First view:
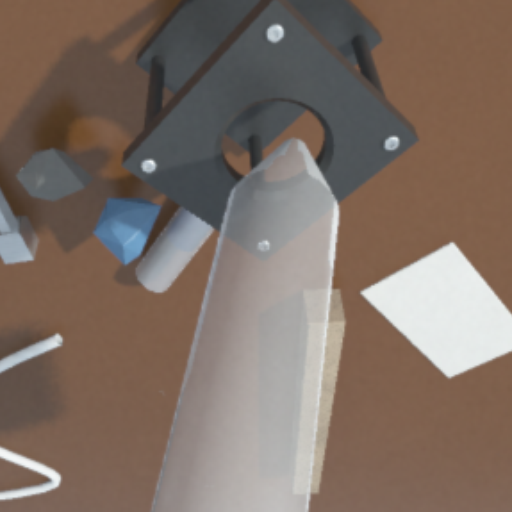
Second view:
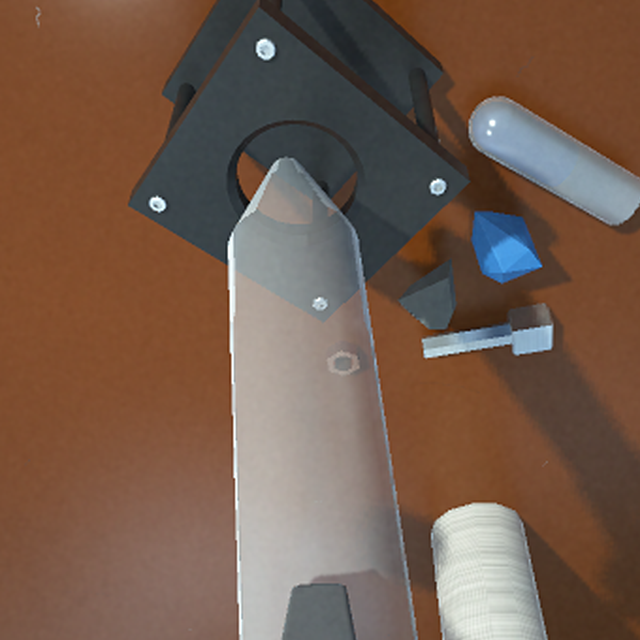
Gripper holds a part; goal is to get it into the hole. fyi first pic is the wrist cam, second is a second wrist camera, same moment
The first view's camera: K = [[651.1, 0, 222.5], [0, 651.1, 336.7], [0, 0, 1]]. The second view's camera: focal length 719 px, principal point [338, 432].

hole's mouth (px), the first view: [273, 153]
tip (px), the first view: [293, 149]
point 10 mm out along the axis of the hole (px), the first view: [276, 174]
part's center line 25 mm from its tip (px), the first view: [282, 211]
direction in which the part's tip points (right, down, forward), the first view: [0.17, -0.80, 0.57]
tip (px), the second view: [286, 169]
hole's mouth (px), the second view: [296, 187]
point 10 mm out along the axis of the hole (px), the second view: [295, 211]
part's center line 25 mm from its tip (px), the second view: [293, 249]
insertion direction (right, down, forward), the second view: [-0.02, -0.77, 0.64]
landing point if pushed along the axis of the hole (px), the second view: [286, 167]
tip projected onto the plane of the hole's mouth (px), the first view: [293, 147]
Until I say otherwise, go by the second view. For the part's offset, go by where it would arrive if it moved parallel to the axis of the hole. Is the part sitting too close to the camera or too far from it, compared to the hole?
Too close
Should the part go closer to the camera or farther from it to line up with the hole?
Farther
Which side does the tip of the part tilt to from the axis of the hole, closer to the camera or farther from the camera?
closer
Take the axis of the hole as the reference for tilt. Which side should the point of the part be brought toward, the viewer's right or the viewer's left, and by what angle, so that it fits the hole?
The viewer's right, 5.7°
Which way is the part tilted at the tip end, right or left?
Left
